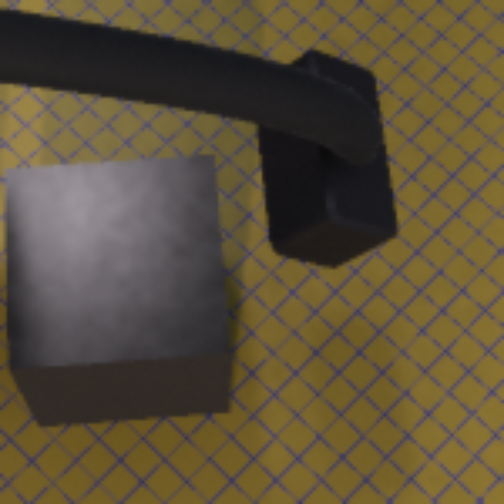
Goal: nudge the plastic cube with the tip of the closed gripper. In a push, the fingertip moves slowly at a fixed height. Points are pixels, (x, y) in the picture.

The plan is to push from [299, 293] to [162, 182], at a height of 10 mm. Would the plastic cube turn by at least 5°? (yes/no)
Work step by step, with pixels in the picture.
In the picture, it goes mostly left.
The center of mass is at [122, 296]. Projected to the push's height, it's at [127, 318].
The push's line passes above the center of mass.
Pushing left, above the center of mass, turns it counterclockwise.
Answer: yes
